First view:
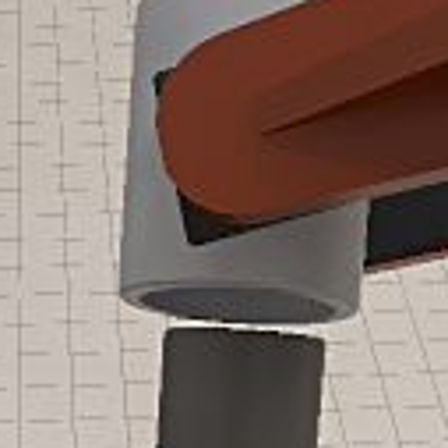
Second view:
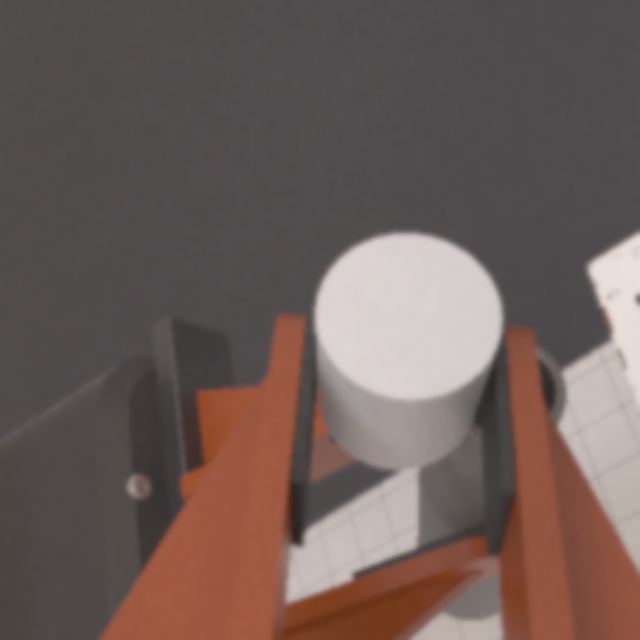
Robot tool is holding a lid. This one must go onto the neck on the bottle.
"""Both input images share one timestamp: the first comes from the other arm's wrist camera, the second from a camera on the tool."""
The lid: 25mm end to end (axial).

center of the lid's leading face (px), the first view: (237, 306)
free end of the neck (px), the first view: (245, 334)
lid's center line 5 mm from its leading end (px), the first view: (241, 249)
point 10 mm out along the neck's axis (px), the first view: (252, 233)
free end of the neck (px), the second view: (507, 390)
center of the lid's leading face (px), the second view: (397, 395)
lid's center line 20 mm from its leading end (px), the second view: (406, 331)
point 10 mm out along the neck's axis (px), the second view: (513, 361)
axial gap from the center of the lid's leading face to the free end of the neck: 1.4 mm
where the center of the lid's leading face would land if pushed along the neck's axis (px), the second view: (397, 399)
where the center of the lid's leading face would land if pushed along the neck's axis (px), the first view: (236, 322)
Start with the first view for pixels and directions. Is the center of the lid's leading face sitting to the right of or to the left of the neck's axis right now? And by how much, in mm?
left, 0.9 mm
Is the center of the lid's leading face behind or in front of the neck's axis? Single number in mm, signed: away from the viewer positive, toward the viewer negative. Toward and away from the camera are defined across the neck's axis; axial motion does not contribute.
-15.5
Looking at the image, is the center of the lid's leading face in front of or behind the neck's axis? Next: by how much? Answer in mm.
in front, 15.5 mm
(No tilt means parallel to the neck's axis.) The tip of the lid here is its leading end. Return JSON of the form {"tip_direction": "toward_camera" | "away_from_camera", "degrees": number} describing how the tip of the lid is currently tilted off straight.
{"tip_direction": "toward_camera", "degrees": 4}
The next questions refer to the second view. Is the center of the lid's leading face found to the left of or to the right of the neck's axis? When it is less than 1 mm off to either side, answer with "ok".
left
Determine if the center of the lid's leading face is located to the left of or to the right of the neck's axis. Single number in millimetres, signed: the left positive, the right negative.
15.3
